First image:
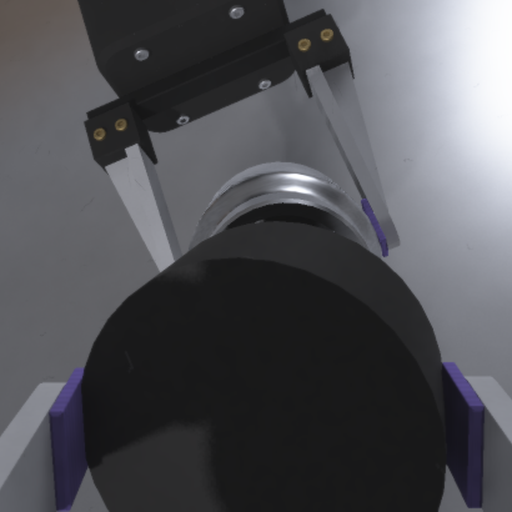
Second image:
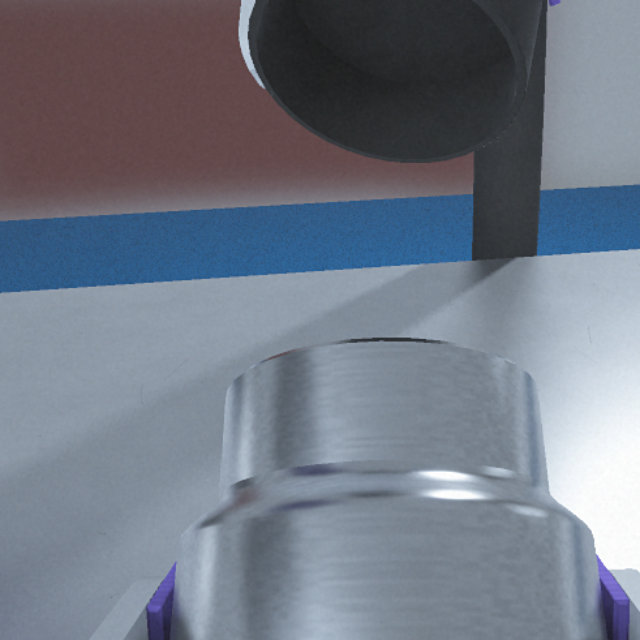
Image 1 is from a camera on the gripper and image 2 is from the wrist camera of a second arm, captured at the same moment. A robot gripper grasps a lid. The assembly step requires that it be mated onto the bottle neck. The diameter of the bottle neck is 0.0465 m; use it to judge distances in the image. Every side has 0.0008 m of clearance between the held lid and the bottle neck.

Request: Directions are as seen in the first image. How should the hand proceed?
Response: Swing the lid's tail end 13.2° right and 3.6° up in the image, pivoting on its leading end. Move the lid 2.7 mm right and 1.4 mm down in the image. Then push it straight on.
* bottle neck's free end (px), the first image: (287, 289)
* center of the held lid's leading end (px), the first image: (283, 370)
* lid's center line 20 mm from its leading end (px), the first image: (255, 428)
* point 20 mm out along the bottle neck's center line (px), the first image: (290, 310)
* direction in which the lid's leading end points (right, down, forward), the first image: [0.27, -0.14, 0.95]
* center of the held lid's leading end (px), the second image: (384, 75)
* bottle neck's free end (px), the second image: (381, 399)
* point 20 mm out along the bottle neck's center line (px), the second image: (378, 283)
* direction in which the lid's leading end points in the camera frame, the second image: [-0.22, 0.91, -0.36]
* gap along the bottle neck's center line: 61.9 mm
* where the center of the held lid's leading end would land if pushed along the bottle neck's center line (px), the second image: (394, 393)
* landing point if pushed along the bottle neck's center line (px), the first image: (276, 283)
